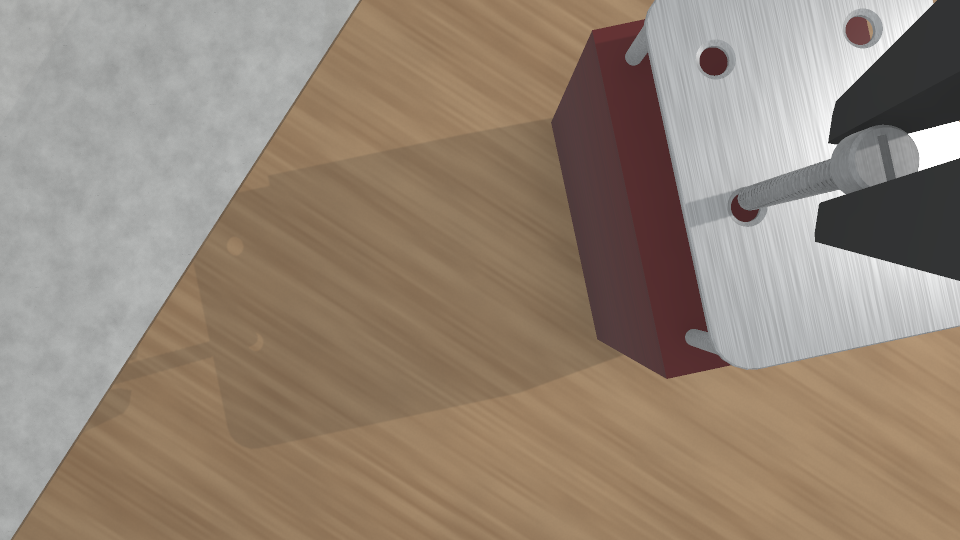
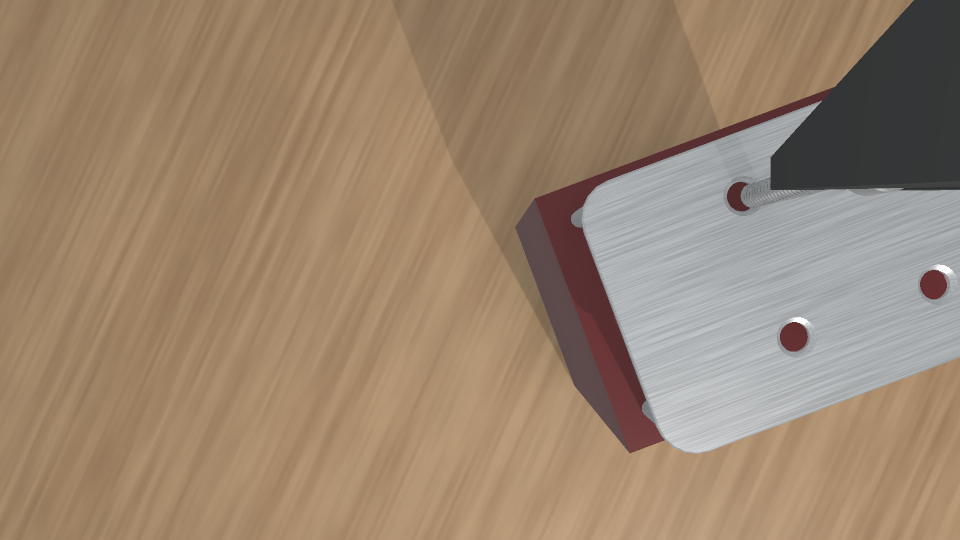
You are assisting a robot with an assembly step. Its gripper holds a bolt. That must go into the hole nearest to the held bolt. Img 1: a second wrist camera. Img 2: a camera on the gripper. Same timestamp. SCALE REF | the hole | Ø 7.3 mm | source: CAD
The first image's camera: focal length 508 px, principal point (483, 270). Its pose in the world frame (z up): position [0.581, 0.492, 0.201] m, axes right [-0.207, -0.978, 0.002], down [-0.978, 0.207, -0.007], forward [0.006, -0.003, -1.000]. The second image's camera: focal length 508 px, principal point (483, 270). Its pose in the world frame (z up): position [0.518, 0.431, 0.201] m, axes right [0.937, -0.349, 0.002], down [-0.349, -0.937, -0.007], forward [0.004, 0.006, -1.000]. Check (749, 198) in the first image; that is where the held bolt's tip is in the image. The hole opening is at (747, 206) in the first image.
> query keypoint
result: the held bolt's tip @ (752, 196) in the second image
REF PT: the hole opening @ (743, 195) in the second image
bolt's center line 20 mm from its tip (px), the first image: (801, 183)
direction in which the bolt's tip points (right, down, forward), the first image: [0.00, 0.01, 1.00]
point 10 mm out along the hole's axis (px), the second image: (766, 189)
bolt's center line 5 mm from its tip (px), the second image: (763, 192)
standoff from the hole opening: 0 mm
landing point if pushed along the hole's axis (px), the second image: (751, 196)
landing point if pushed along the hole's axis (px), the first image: (748, 198)
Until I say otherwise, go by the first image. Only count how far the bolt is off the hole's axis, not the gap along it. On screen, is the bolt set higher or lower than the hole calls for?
higher
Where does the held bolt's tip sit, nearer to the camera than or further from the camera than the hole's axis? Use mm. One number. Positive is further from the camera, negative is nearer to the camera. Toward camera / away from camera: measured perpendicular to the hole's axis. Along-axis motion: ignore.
1
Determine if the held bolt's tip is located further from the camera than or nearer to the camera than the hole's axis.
further
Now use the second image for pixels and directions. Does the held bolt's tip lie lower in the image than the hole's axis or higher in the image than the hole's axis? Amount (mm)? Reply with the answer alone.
lower, 1 mm
